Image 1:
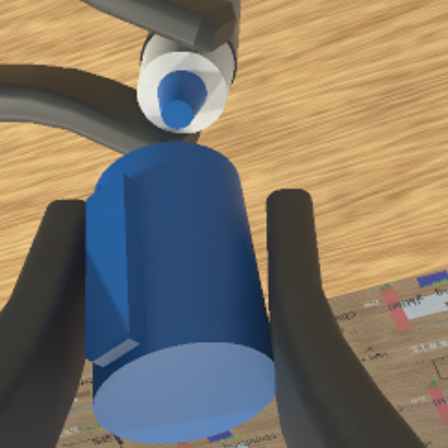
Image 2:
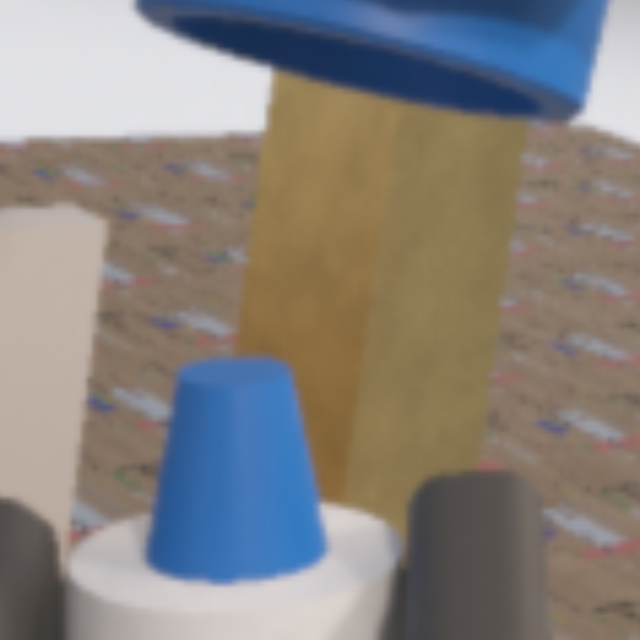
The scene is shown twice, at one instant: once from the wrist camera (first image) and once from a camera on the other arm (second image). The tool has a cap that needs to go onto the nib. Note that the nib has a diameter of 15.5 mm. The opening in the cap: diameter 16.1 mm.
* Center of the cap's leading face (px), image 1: (168, 192)
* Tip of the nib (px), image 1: (177, 114)
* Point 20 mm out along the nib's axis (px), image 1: (161, 186)
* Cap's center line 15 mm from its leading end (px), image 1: (177, 289)
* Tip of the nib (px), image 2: (233, 371)
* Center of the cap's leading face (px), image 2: (358, 67)
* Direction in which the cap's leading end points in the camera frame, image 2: [-0.21, 0.96, -0.16]
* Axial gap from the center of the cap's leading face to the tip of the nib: 12.4 mm
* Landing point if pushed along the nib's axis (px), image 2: (362, 360)
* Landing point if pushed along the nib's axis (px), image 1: (177, 148)
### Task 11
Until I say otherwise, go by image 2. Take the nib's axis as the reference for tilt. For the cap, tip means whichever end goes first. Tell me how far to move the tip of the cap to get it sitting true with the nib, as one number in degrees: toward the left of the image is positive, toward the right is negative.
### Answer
-14°
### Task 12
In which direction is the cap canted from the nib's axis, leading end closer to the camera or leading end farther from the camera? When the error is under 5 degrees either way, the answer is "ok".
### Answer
Closer
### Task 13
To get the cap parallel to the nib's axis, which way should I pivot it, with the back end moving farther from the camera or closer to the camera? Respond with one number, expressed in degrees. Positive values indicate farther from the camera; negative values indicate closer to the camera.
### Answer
-13
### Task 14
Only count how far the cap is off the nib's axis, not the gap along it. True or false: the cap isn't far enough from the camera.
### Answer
False
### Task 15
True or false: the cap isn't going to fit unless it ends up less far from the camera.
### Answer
True
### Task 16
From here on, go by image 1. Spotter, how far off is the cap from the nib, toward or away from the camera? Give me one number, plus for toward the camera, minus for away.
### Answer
-5.4 mm
